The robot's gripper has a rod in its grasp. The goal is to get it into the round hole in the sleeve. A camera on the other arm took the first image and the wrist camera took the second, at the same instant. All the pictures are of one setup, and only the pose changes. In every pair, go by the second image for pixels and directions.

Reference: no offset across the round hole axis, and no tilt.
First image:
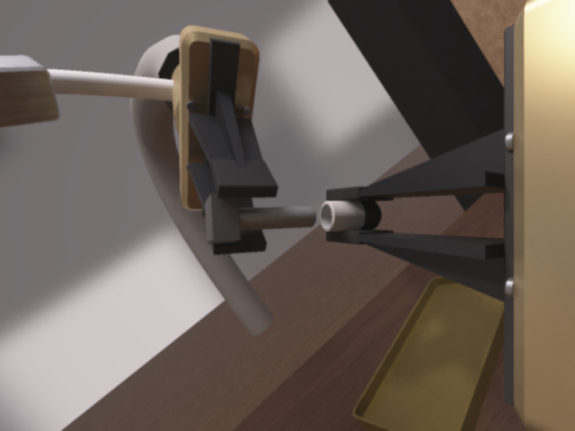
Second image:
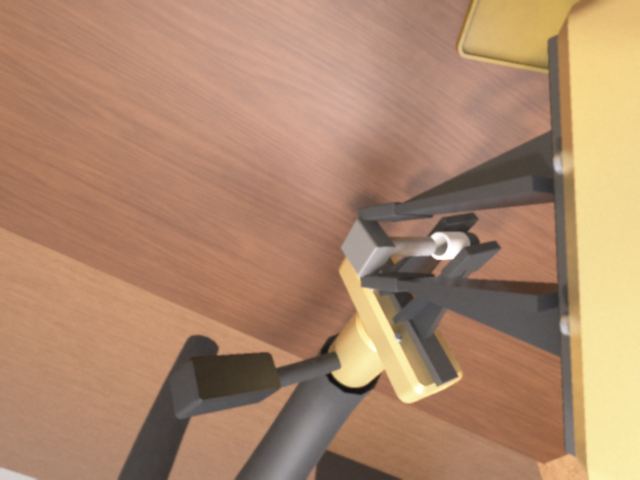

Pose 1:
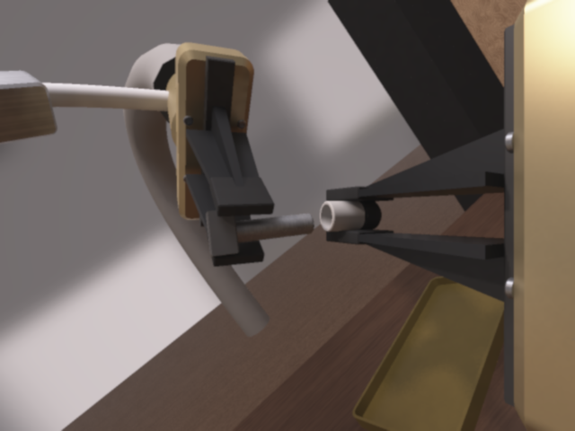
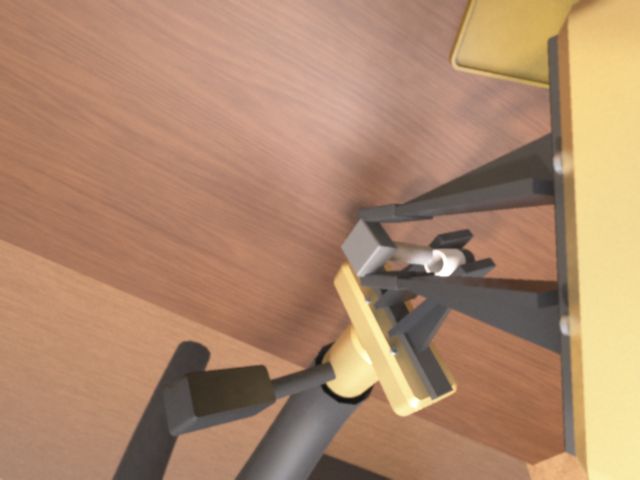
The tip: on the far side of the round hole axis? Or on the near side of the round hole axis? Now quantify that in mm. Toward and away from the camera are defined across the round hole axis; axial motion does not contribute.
Near side, 0.6 mm
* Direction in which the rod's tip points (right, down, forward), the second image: [0.81, 0.11, 0.58]

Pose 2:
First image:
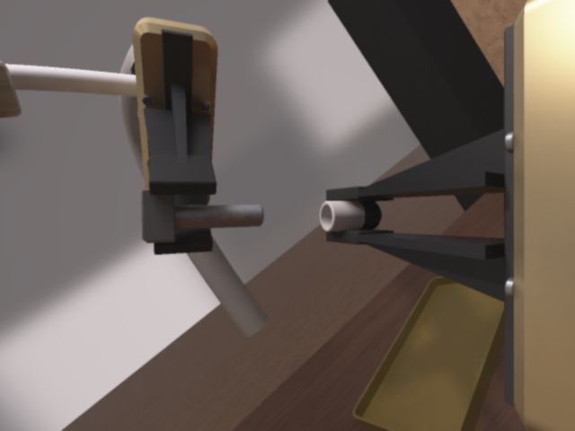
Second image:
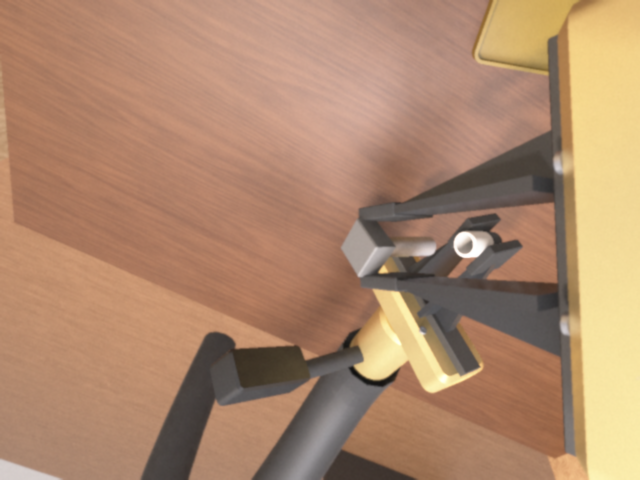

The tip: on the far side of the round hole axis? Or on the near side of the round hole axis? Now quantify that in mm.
Near side, 1.8 mm
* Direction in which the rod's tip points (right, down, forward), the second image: [0.84, -0.01, 0.54]

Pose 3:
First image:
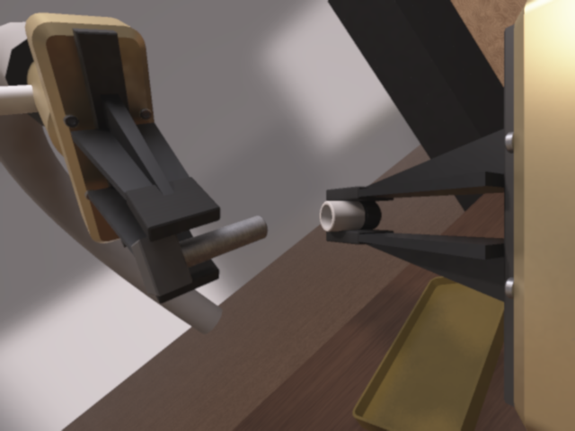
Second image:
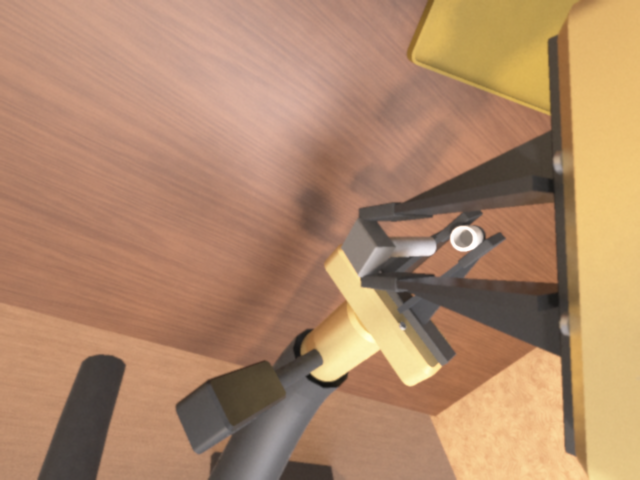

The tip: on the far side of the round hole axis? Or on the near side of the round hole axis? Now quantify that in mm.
Far side, 6.9 mm
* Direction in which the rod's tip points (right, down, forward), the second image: [0.84, -0.01, 0.54]
